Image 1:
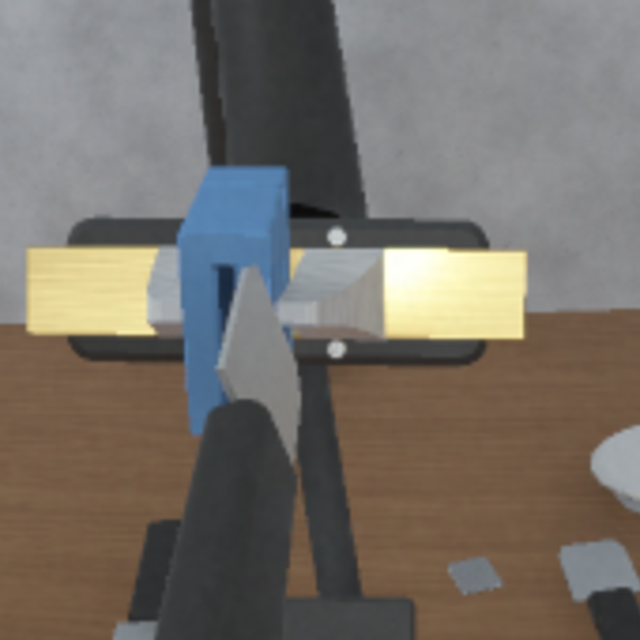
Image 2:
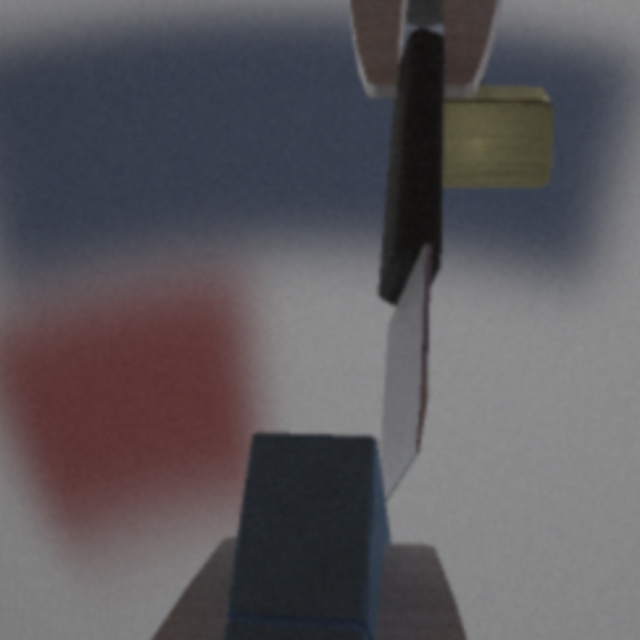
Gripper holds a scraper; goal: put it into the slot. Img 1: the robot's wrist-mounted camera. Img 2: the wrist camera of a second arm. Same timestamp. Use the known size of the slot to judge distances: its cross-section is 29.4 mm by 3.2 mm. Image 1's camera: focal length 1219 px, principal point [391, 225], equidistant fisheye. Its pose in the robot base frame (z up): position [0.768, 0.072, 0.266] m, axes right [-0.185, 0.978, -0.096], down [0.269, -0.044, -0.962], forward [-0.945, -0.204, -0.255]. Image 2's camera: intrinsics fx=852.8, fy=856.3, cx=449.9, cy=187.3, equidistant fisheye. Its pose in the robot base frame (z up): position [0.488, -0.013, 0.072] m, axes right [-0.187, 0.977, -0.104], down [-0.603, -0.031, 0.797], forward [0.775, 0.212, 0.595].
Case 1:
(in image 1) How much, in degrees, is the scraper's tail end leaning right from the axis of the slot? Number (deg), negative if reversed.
0.8
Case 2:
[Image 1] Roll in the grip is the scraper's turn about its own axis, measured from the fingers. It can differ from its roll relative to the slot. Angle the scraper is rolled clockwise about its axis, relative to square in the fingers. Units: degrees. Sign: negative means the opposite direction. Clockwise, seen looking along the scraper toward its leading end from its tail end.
-18.1
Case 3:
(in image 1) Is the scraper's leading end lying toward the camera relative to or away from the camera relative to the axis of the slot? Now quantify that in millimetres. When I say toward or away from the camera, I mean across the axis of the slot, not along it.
Toward, 11.7 mm
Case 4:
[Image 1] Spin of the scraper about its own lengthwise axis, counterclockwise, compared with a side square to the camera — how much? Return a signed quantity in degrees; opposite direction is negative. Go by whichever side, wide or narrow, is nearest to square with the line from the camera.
28.9
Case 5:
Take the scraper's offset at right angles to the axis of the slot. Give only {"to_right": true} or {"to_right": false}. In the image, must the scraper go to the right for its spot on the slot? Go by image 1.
{"to_right": false}
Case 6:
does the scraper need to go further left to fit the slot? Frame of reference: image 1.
yes
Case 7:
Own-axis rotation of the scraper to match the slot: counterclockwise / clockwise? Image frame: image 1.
Clockwise
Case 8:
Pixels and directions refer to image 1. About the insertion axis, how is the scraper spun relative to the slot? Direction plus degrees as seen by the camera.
CCW 18.1°
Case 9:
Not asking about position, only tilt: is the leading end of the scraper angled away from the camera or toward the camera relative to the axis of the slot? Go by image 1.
Toward
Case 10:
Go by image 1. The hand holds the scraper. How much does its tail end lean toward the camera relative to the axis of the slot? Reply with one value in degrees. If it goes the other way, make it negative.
-1.9
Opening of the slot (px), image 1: [228, 338]
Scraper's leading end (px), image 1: [275, 315]
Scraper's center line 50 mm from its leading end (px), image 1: [248, 470]
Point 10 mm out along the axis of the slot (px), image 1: [222, 362]
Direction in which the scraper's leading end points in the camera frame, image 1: [-0.01, -0.38, 0.92]
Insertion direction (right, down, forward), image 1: [0.00, -0.35, 0.94]
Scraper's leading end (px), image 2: [399, 479]
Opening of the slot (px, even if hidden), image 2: [331, 503]
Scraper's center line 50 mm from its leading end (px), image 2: [409, 260]
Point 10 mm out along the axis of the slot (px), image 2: [335, 449]
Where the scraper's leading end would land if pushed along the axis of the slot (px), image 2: [398, 529]
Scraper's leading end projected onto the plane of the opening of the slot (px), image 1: [279, 294]
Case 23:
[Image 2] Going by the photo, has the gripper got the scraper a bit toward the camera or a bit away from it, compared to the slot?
A bit away from the camera, 8.3 mm.
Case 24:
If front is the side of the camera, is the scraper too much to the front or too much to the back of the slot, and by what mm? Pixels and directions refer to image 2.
Too much to the back, 8.3 mm.
